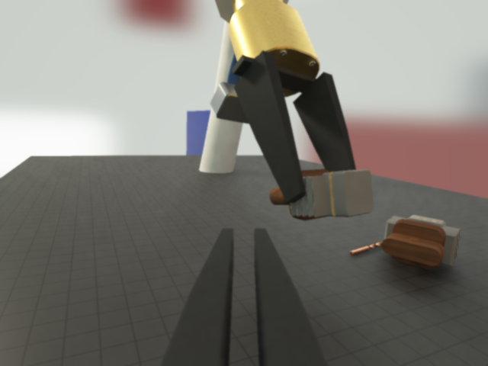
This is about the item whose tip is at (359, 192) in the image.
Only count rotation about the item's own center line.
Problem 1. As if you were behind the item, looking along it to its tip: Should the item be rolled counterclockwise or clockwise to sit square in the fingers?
Counterclockwise
